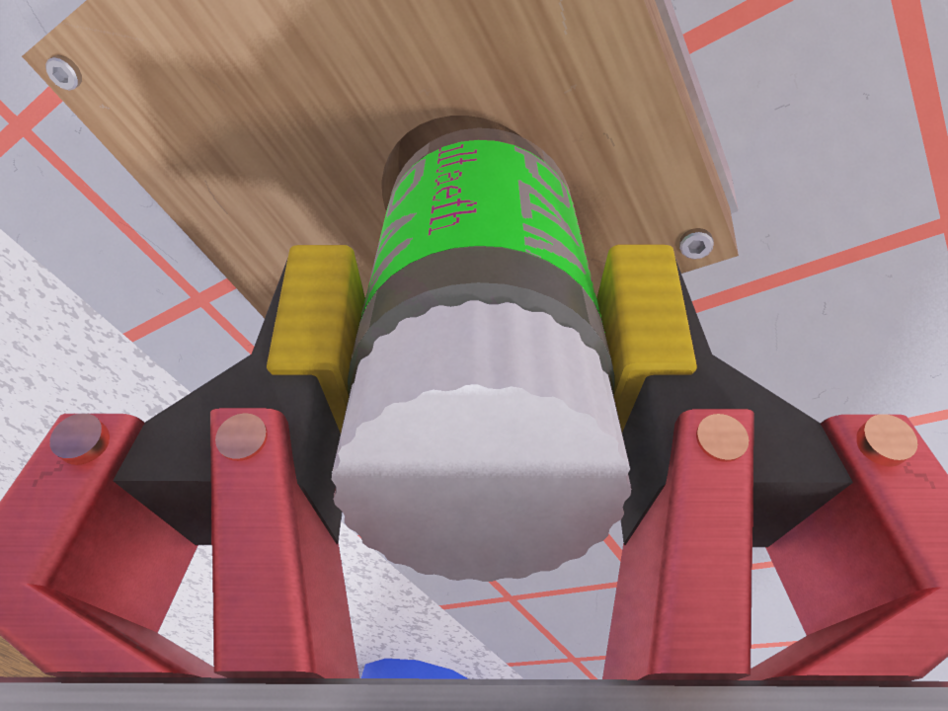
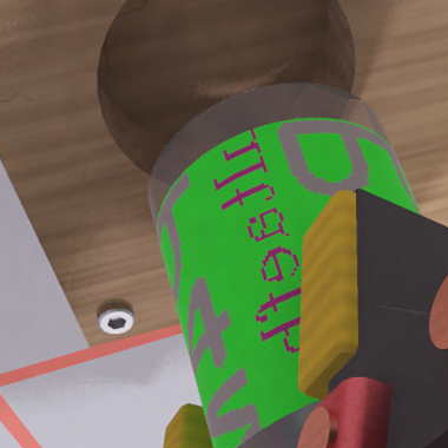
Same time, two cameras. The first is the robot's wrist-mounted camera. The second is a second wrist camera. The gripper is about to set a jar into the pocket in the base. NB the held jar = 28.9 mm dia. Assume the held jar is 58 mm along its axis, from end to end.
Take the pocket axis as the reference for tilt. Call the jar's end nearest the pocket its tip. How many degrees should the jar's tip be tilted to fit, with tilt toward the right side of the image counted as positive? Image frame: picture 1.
7.9°
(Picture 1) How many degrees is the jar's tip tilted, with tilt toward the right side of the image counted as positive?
-7.9°
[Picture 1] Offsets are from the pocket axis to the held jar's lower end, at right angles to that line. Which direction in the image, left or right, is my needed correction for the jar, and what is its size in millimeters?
Left, 3 mm
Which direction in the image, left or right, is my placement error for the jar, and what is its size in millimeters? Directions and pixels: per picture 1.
Right, 3 mm
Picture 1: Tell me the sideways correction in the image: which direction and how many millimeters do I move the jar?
Left, 3 mm
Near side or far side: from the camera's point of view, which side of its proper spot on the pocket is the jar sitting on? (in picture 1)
Near side
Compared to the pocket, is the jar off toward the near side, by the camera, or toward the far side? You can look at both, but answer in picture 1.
Toward the near side, 5 mm.
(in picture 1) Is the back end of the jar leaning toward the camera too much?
Yes
